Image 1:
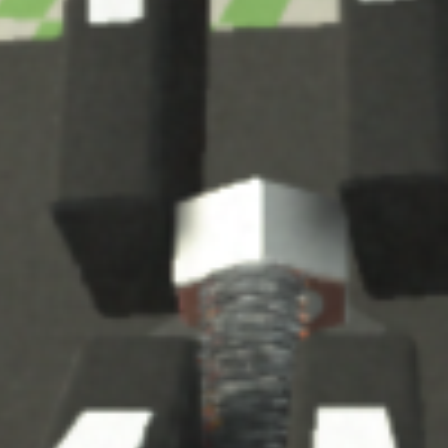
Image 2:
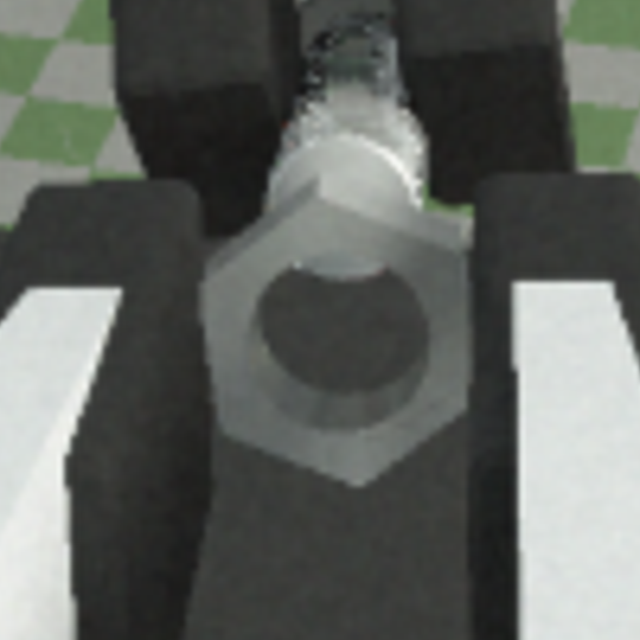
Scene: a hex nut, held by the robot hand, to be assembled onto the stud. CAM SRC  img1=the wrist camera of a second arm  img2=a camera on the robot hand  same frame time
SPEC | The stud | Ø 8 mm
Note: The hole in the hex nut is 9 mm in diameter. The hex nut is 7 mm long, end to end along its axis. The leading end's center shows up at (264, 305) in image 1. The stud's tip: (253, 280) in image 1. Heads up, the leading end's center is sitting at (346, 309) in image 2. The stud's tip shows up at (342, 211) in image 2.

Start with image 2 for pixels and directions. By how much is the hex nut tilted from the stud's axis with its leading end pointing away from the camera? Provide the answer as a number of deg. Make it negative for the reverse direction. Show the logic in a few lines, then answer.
Leading end at (346, 309)
10 mm back along its center line: (335, 359)
If it were straight, that would be at (336, 370)
The difference has a component of 10.2 px closer to the camera
At about 19.96 px/mm, that's 10.2 / 19.96 = 0.5 mm
Its rear end leans asin(0.5 / 10) = 3° that way, so its leading end points farther from the camera
=> 3

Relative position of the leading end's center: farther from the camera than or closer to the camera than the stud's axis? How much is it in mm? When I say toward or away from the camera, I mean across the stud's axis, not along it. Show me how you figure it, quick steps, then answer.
Image 2: leading end at (346, 309), stud at (342, 211)
Image 1: leading end at (264, 305), stud at (253, 280)
Let g be the gap along the axis, d the offset away from image 2's camera, and s the offset to the right in image 2
s ≈ 1.0 mm
In image 2 it looks 4.9 mm out along the axis: 0.26 g + 0.96 d - 0.01 s = 4.9
In image 1 it looks -1.9 mm out along the axis: 0.88 g - 0.44 d - 0.17 s = -1.9
Solving: g = 0.5 mm, d = 5.0 mm
=> 5.0 mm farther

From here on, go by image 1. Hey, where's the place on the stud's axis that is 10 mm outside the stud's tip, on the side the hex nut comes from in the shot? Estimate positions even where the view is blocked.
(255, 163)

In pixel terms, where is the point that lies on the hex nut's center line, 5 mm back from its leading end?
(264, 245)

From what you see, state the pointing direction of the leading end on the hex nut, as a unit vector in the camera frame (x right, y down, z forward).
[0.00, 0.91, -0.41]

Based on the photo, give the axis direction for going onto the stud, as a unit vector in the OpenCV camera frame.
[0.00, 0.89, -0.46]

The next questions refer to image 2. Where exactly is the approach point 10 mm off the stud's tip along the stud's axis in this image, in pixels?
(332, 265)

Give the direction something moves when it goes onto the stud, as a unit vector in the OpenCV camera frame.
[0.02, -0.24, 0.97]

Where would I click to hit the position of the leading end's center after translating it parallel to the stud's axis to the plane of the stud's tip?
(346, 306)

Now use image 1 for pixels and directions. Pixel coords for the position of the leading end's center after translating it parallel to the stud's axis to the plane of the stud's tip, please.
(263, 311)

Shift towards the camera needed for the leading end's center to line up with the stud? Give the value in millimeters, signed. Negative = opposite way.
5.0

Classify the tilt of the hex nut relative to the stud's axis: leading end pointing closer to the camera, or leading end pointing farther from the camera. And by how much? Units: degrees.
3 degrees farther

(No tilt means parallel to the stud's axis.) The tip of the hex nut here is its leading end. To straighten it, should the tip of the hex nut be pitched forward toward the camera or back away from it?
The tip should be pitched forward toward the camera.
